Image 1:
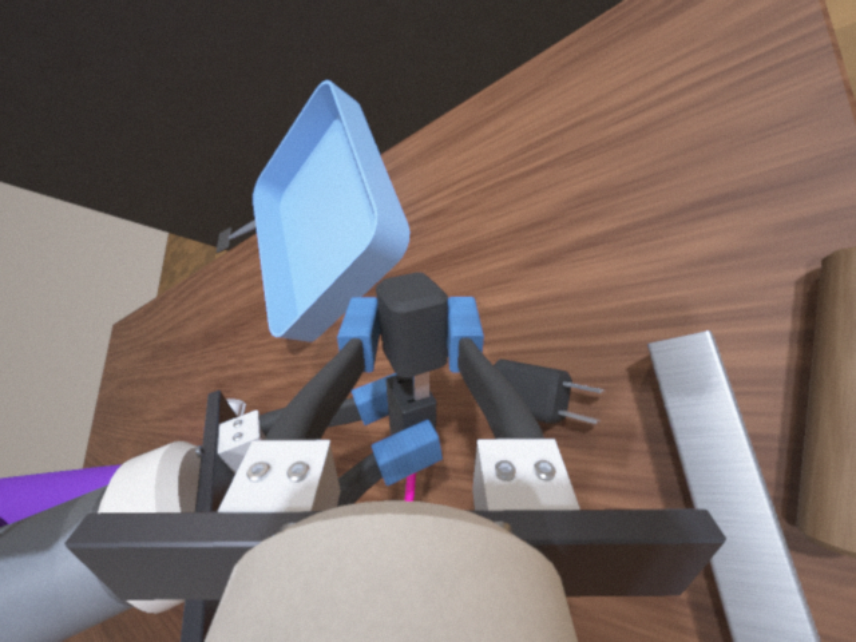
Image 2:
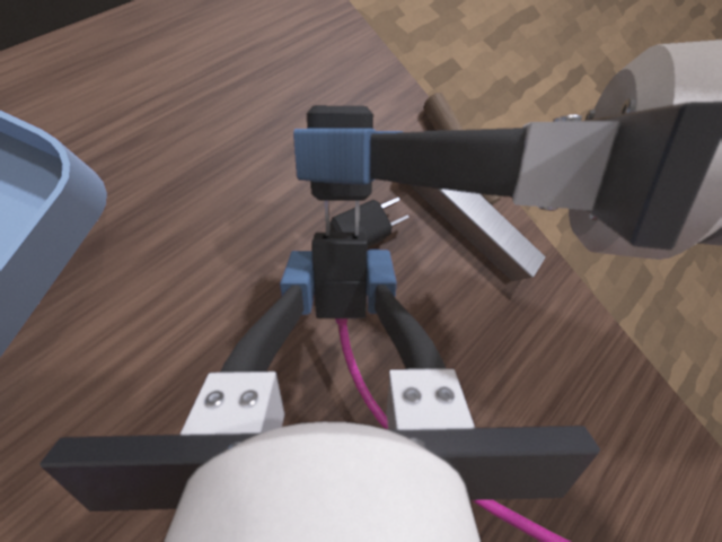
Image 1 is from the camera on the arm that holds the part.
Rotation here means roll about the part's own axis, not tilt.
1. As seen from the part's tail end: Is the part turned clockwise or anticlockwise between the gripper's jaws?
anticlockwise
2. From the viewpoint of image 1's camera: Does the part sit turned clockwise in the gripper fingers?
no
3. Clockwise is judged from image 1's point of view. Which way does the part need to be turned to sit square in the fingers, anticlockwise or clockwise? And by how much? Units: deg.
24° clockwise
